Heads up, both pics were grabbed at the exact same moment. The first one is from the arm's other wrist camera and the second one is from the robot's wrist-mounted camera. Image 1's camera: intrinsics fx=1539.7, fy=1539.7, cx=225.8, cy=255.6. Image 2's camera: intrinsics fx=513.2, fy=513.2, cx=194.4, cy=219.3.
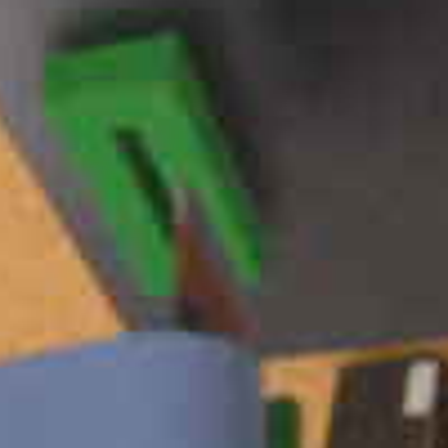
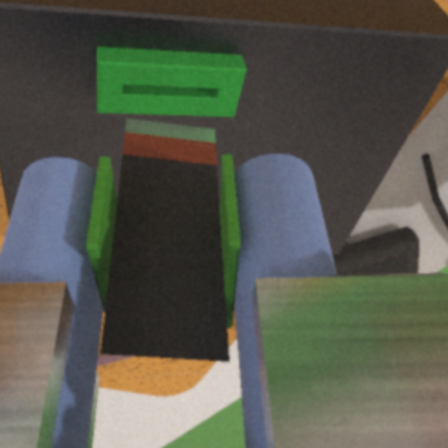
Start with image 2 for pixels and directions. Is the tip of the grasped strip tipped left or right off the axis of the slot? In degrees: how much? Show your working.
Tip at [170, 125]
30 mm back along its center line: [168, 249]
If it were straight, that would be at [192, 249]
The difference has a component of 24.1 px left
At about 6.51 px/mm, that's 24.1 / 6.51 = 3.7 mm
Its back end leans asin(3.7 / 30) = 7° that way, so its tip points right
=> Right, 7°

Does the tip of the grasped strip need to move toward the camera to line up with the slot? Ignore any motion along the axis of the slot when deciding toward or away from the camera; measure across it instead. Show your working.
Image 2: tip at [170, 125], slot at [171, 92]
Image 1: tip at [210, 230], slot at [158, 199]
Let g be the gap along the axis, d the offset away from image 2's camera, and s the offset to the right in image 2
s ≈ -1.2 mm
In image 2 it looks 6.1 mm out along the axis: 0.59 g + 0.81 d + 0.01 s = 6.1
In image 1 it looks 2.2 mm out along the axis: 0.79 g - 0.36 d - 0.5 s = 2.2
Solving: g = 4.1 mm, d = 4.6 mm
=> Yes

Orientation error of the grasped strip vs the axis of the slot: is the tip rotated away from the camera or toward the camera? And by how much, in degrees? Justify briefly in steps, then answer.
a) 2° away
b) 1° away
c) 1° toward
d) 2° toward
Tip at [170, 125]
30 mm back along its center line: [168, 249]
If it were straight, that would be at [192, 249]
The difference has a component of 3.3 px toward the camera
At about 3.9 px/mm, that's 3.3 / 3.9 = 0.8 mm
Its back end leans asin(0.8 / 30) = 2° that way, so its tip points away from the camera
=> a

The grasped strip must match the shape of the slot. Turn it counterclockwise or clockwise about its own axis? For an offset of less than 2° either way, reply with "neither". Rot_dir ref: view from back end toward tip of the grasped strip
neither

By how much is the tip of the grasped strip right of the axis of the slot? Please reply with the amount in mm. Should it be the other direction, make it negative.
-1.2

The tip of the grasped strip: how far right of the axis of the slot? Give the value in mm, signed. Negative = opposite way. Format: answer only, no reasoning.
-1.2

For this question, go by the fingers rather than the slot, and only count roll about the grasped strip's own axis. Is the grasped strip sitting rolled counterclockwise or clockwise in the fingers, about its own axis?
Clockwise
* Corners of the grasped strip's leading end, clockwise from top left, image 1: [175, 177], [186, 175], [241, 277], [231, 278]
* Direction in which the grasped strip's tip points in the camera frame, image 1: [0.00, -0.87, 0.49]
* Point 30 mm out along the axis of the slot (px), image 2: [193, 209]
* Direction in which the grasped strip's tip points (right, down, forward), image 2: [-0.02, -0.75, 0.66]
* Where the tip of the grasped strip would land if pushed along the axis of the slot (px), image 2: [168, 112]
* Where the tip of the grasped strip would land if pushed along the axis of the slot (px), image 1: [212, 191]
